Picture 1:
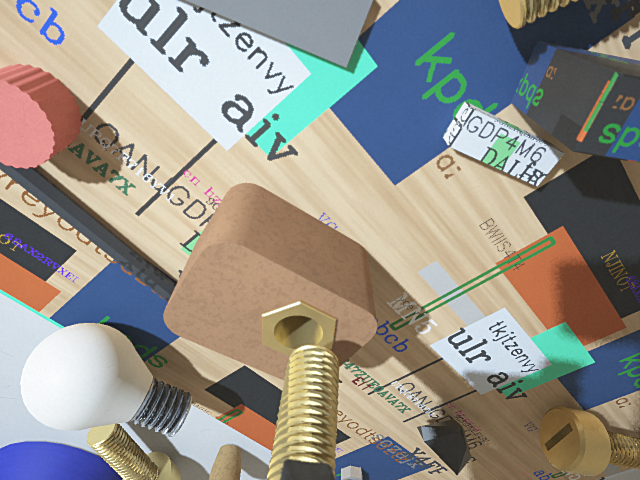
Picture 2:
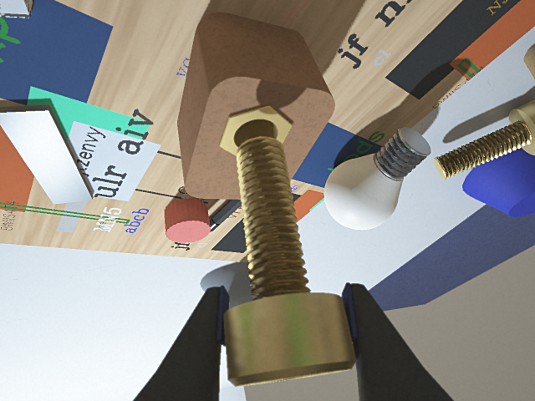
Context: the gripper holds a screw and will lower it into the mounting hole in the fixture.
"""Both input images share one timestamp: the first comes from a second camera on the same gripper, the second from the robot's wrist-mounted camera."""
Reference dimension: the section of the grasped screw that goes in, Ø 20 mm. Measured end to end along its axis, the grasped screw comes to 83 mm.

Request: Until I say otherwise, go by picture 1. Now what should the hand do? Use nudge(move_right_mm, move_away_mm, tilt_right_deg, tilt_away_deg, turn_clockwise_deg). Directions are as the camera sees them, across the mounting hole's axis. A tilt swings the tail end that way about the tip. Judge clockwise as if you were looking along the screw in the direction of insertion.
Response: nudge(-6.7, 0.1, 3, 6, 0)
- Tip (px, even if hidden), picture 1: [313, 362]
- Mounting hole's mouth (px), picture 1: [298, 333]
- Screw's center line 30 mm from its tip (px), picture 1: [306, 432]
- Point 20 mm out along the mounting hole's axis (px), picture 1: [295, 373]
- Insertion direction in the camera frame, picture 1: [0.02, -0.57, 0.82]
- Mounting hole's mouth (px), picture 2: [256, 136]
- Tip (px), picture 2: [260, 151]
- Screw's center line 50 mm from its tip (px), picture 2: [277, 269]
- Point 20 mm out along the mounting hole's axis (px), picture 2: [265, 170]
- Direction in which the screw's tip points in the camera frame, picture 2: [-0.13, -0.87, 0.48]
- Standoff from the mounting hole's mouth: 1.47 cm
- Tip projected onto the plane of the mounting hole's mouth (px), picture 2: [252, 125]
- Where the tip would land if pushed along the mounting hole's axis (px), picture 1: [314, 333]
